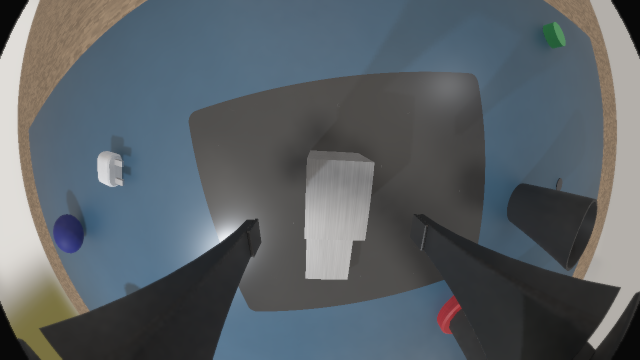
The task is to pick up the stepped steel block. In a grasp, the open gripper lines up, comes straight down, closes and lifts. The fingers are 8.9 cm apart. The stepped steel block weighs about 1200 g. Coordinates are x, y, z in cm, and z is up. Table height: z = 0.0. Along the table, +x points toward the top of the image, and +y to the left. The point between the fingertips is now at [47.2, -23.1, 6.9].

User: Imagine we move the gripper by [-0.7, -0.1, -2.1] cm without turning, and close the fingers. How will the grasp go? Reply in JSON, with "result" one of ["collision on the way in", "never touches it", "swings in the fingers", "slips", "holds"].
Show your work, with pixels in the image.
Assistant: Open fingertips: [270, 226] and [399, 222]
Their height above the table: 4.8 cm
Way in: clear.
The fingers overlap it by 0.5 cm from their tips.
Width at the pads: 4.1 cm
Once gripped, the pads press on it head-on.
Weight: about 1200 g
Center of mass: [333, 207], 0.4 cm horizontally from the middle of where it's gripped
The pads can hold that.
Answer: {"result": "holds"}

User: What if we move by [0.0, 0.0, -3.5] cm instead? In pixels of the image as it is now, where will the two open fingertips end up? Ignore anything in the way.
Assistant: [272, 209] and [392, 205]

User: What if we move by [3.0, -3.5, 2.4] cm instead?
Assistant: [321, 193] and [490, 187]

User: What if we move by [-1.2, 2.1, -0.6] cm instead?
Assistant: [233, 241] and [374, 240]

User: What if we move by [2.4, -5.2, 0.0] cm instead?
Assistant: [353, 189] and [481, 185]
